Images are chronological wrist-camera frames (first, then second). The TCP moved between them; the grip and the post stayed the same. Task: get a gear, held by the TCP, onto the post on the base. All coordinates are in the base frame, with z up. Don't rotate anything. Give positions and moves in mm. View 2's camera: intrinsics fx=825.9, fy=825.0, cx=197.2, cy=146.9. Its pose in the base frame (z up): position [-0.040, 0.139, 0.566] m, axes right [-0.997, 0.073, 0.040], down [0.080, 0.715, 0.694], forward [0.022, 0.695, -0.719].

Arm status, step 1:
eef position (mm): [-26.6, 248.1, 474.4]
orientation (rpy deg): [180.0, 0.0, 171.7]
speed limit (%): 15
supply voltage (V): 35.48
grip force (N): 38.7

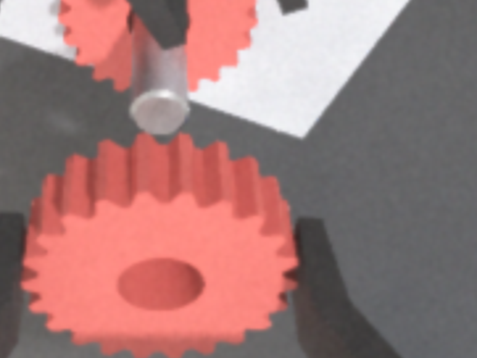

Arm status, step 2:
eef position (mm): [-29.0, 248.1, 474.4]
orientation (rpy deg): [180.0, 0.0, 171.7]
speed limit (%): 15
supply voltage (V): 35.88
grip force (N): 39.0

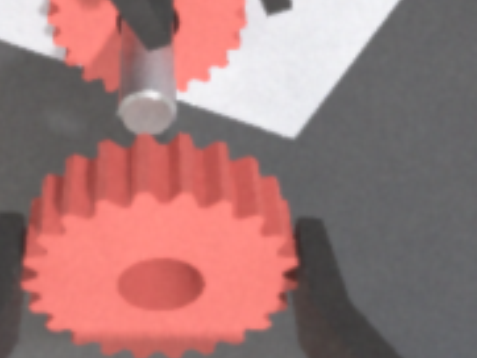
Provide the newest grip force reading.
39.0 N

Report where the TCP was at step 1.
[-26.6, 248.1, 474.4]

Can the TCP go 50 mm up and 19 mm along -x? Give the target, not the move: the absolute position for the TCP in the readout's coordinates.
[-48.0, 248.1, 524.4]
